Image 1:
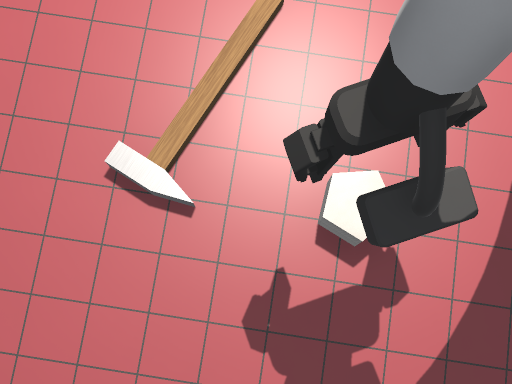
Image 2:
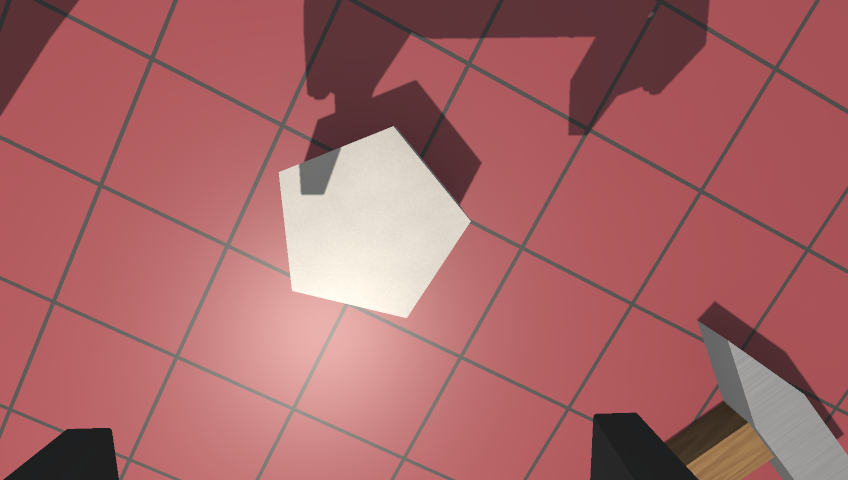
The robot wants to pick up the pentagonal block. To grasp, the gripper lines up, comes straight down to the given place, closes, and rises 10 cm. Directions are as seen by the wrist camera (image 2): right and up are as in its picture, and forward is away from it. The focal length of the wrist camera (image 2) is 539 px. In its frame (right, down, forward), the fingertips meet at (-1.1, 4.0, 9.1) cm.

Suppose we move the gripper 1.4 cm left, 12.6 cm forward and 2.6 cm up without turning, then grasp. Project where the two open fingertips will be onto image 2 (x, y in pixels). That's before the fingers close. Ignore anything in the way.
(263, 274) and (460, 270)

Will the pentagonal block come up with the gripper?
Yes.

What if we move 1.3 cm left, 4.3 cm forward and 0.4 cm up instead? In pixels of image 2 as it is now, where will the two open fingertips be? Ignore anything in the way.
(166, 389) and (487, 380)
